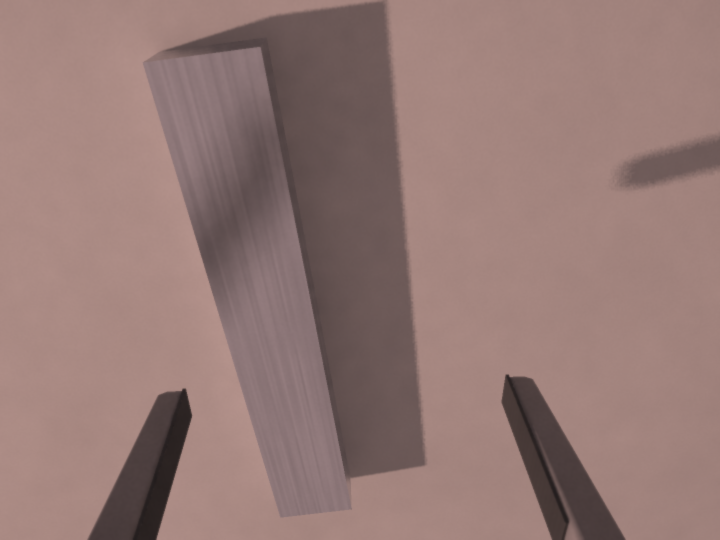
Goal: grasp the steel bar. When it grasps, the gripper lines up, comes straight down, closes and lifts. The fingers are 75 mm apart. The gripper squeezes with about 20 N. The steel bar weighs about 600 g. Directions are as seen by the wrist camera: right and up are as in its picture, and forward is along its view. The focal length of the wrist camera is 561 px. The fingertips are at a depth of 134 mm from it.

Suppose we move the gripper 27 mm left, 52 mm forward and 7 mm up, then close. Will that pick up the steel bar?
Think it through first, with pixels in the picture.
Open fingertips: (156, 342) and (383, 333)
Their height above the table: 10 mm
Way in: clear.
The fingers overlap it by 5 mm from their tips.
Width at the pads: 29 mm
Once gripped, the pads press on it about 5° from head-on.
Weight: about 600 g
Center of mass: (274, 326), 3 mm horizontally from the middle of where it's gripped
The pads can hold that.
Answer: Yes

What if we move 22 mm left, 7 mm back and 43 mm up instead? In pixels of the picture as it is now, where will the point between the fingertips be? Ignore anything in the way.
(249, 213)

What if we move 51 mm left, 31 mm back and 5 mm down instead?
(67, 457)

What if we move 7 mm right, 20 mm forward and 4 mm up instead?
(376, 362)

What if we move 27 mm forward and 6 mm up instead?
(349, 353)
